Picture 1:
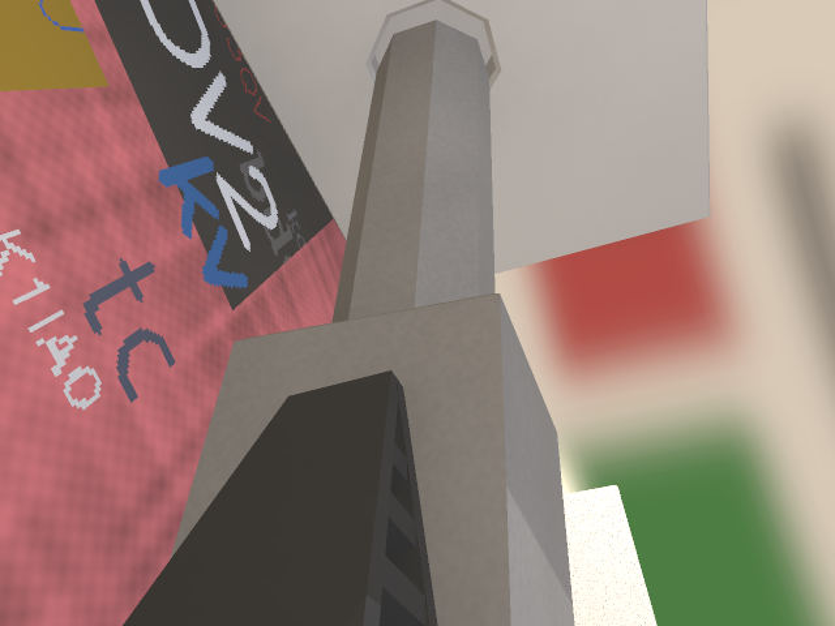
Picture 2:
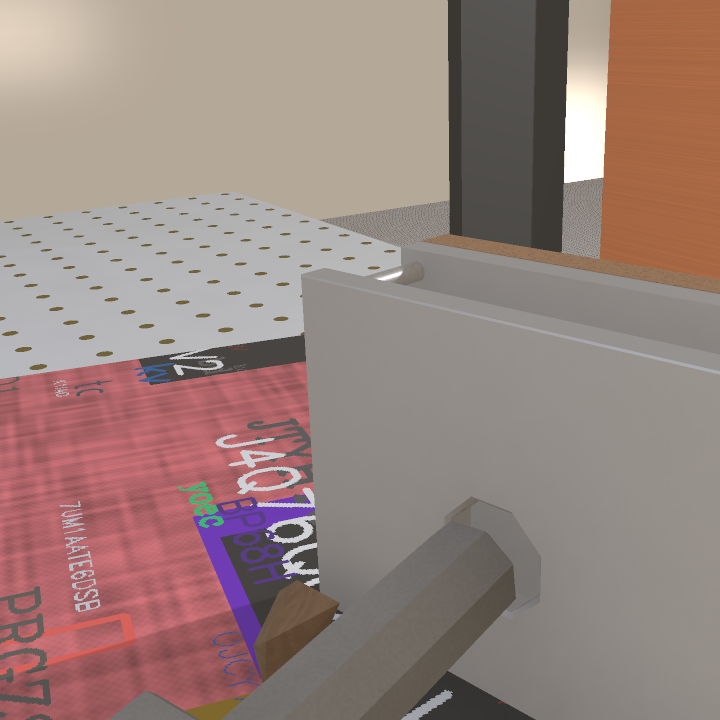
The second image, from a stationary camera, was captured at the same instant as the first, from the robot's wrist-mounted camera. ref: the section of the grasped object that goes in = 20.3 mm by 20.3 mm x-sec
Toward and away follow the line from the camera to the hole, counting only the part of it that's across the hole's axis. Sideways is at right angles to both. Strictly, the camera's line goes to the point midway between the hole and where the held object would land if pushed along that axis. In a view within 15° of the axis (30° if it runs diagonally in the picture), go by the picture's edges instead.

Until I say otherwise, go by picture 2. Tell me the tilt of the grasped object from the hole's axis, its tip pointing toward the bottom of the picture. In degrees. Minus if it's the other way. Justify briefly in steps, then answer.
Tip at [475, 563]
50 mm back along its center line: [317, 715]
If it were straight, that would be at [295, 677]
The difference has a component of 43.7 px toward the bottom of the picture
At about 5.93 px/mm, that's 43.7 / 5.93 = 7.4 mm
Its rear end leans asin(7.4 / 50) = 9° that way, so its tip points toward the top of the picture
=> -9
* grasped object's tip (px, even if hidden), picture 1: [433, 71]
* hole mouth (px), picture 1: [433, 67]
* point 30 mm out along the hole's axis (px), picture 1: [441, 144]
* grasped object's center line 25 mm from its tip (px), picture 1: [427, 152]
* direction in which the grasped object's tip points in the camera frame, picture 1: [0.06, -0.78, 0.62]
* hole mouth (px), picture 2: [490, 558]
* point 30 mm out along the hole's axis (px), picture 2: [392, 620]
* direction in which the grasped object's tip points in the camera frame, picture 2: [0.63, -0.38, 0.68]
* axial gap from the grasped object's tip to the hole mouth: 3.9 mm
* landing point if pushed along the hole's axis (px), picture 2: [487, 556]
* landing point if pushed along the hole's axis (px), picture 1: [432, 63]
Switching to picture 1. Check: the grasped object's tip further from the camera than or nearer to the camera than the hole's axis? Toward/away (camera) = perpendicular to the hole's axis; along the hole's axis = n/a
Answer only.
nearer
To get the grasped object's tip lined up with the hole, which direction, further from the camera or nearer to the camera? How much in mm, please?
0.9 mm further
